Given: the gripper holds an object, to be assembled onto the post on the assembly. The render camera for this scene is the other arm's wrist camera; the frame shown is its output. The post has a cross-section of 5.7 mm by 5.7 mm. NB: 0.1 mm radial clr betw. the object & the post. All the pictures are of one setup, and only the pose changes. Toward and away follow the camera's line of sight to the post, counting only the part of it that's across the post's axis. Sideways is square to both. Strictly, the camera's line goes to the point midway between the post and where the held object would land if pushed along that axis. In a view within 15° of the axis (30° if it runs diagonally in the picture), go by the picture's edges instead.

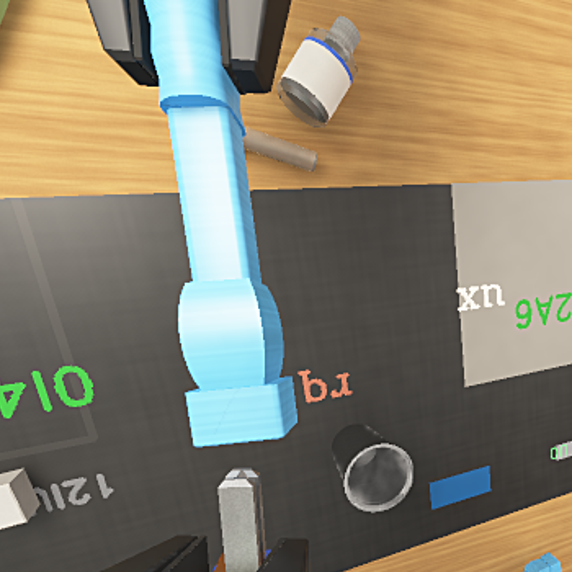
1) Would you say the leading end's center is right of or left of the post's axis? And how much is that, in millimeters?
Right, 2 mm

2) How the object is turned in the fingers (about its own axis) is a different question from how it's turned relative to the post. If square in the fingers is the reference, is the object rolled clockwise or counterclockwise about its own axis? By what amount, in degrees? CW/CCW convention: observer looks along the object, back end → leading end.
0 deg

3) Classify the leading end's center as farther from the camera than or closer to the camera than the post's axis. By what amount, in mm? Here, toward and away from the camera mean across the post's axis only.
Farther, 2 mm

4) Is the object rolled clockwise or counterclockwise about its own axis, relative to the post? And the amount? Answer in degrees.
0 deg
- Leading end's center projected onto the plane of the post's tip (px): [253, 467]

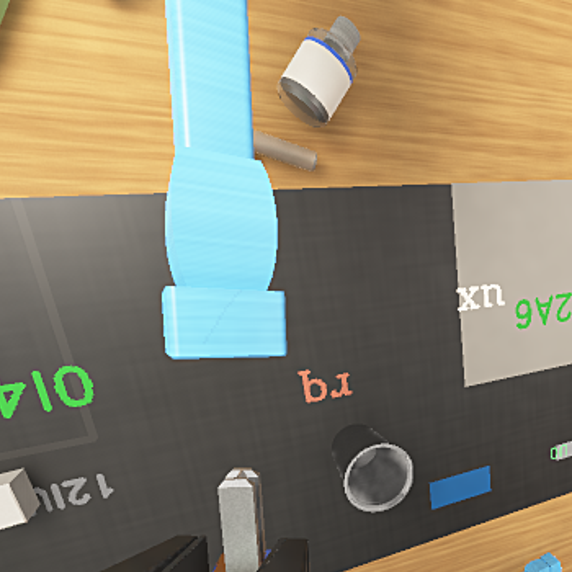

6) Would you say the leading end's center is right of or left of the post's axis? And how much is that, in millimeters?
Left, 1 mm

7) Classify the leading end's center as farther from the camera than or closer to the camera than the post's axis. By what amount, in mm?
Closer, 9 mm

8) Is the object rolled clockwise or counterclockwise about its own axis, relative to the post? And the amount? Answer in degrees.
Counterclockwise, 25 deg
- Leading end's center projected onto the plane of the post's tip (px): [237, 495]

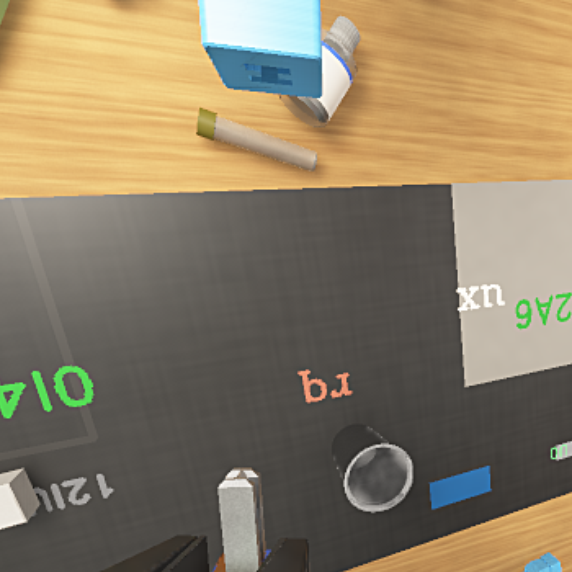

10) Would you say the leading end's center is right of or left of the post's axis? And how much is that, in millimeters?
Right, 9 mm

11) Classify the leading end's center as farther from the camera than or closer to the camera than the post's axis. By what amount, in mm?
Closer, 4 mm

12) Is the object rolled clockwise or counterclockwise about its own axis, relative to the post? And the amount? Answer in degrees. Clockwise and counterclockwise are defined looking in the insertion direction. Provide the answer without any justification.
Counterclockwise, 5 deg
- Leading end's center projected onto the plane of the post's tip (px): [291, 477]

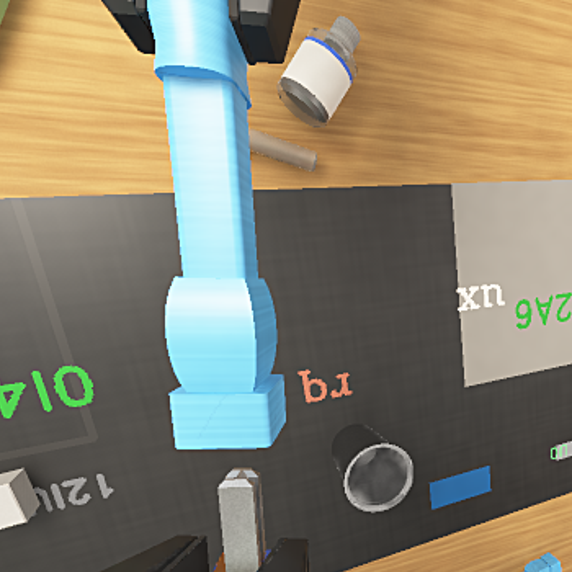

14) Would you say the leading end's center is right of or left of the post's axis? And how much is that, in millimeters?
0 mm

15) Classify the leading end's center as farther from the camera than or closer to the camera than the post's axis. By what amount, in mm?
0 mm

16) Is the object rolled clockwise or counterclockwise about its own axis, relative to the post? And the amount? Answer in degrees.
0 deg
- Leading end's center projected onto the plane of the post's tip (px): [239, 473]

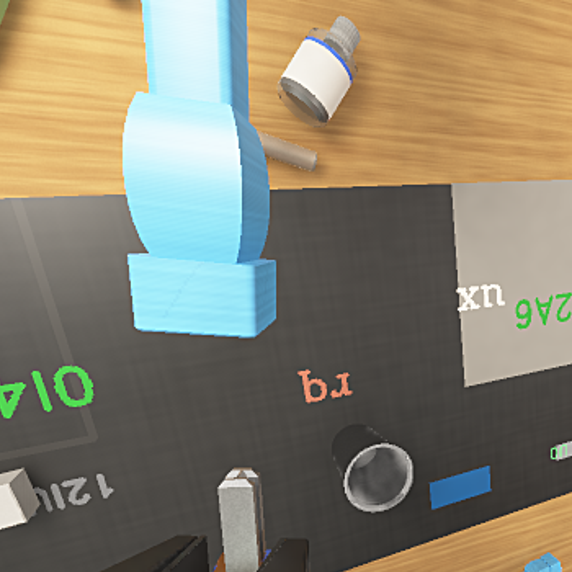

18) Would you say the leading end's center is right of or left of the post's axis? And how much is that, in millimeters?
Left, 2 mm

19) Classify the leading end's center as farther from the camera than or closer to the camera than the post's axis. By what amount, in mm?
Closer, 11 mm

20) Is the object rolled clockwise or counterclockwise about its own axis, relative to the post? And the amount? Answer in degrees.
0 deg
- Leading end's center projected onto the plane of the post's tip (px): [229, 501]

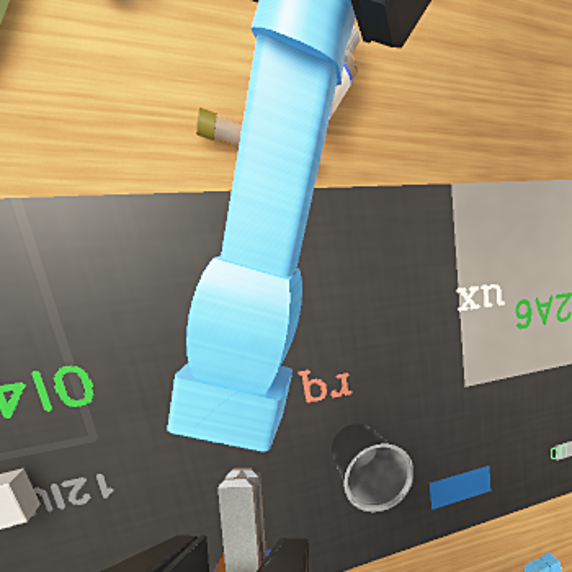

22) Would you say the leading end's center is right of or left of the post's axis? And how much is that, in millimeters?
Left, 1 mm

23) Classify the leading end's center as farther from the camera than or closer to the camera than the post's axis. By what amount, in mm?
Closer, 4 mm

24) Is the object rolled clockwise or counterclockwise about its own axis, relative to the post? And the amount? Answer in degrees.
Counterclockwise, 2 deg
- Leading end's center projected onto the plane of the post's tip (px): [235, 482]

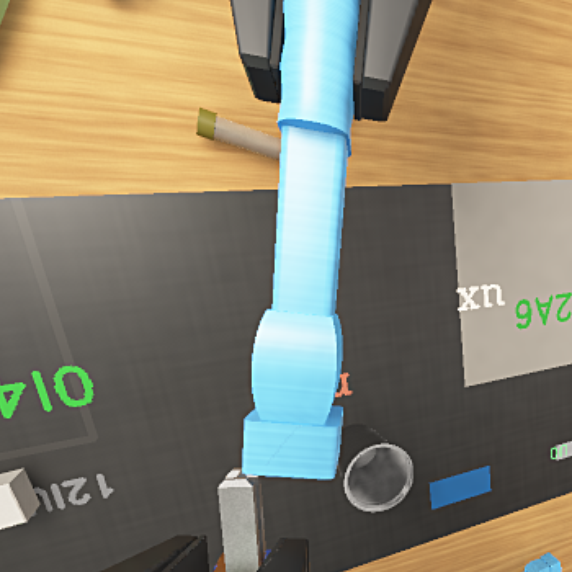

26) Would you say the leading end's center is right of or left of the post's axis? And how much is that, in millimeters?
Right, 9 mm

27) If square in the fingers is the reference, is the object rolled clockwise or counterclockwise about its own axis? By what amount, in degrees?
0 deg

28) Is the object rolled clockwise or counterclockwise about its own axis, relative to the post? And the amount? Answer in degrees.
0 deg
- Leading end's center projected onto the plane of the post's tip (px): [295, 474]
